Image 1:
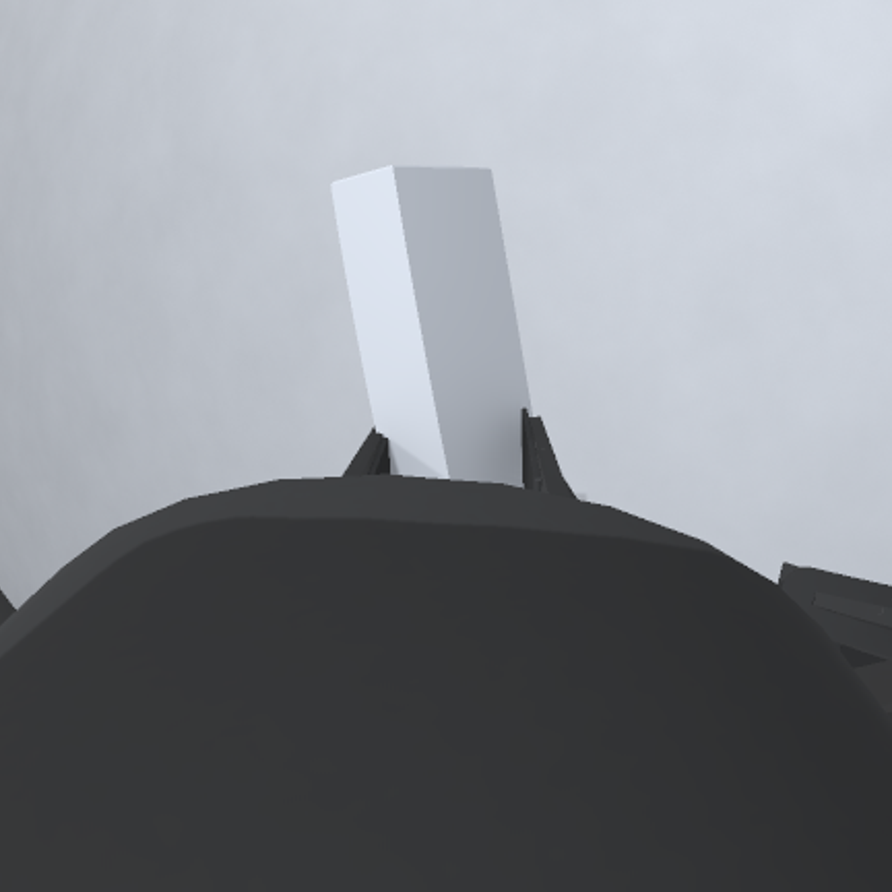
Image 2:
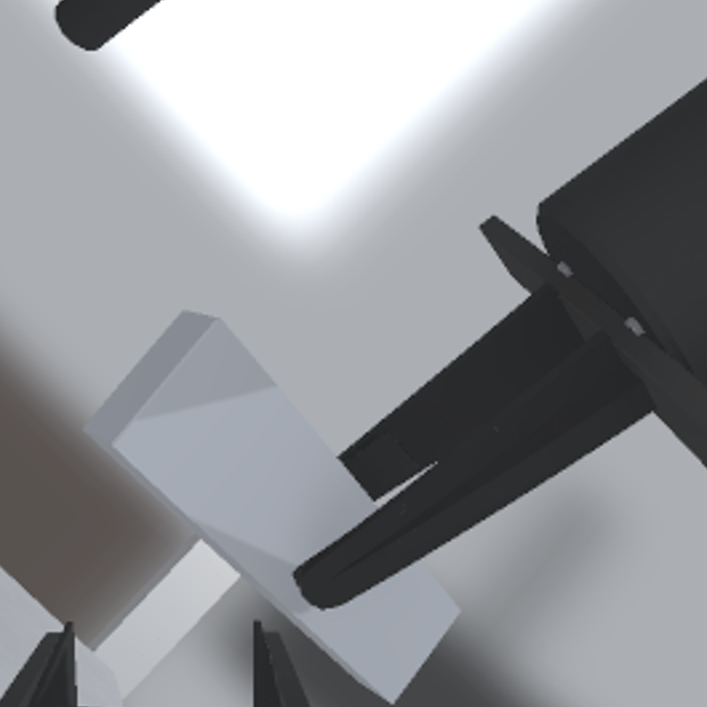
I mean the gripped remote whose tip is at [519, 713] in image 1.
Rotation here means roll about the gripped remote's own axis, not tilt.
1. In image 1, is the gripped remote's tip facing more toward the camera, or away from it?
away
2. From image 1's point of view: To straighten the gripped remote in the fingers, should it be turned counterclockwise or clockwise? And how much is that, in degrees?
30° counterclockwise
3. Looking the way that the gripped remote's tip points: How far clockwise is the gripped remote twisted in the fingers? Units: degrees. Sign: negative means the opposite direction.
30
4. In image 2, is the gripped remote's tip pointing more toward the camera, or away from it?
toward
